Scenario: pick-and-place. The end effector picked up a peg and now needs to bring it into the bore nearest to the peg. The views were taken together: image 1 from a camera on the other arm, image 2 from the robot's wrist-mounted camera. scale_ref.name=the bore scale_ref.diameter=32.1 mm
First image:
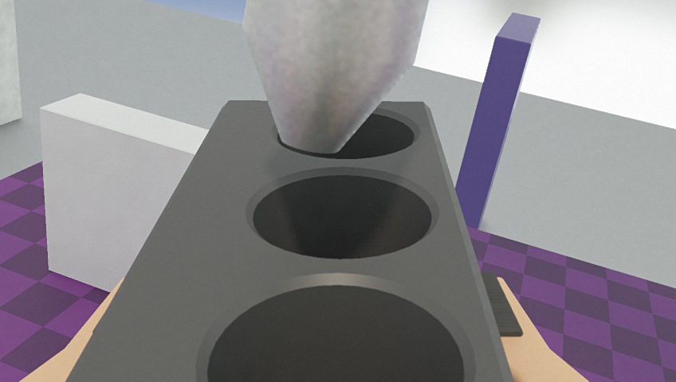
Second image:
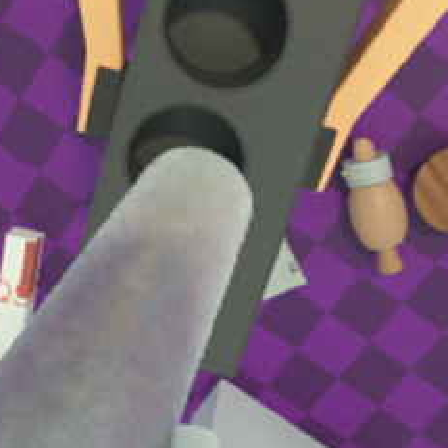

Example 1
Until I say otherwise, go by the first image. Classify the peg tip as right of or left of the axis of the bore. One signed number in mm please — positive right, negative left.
-5

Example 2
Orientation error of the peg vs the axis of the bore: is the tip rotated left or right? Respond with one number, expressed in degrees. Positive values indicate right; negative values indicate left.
-12

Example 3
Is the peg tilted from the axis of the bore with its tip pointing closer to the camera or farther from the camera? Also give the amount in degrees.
Closer, 9°

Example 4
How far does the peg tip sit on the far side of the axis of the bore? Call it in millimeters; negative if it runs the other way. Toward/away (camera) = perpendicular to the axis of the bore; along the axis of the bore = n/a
-2

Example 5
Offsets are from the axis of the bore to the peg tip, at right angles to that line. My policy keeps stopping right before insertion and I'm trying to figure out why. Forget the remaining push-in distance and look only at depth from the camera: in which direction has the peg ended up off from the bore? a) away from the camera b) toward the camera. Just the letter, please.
b
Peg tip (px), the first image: (310, 144)
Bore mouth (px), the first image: (342, 206)
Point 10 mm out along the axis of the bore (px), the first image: (342, 155)
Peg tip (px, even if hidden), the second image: (208, 176)
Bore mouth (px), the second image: (185, 165)
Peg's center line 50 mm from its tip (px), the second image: (156, 272)
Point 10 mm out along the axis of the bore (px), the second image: (185, 176)
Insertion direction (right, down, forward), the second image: [-0.07, -0.31, 0.95]
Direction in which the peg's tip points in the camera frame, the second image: [0.17, -0.40, 0.90]
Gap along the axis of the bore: 13 mm
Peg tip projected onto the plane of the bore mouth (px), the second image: (207, 162)
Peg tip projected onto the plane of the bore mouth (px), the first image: (311, 212)
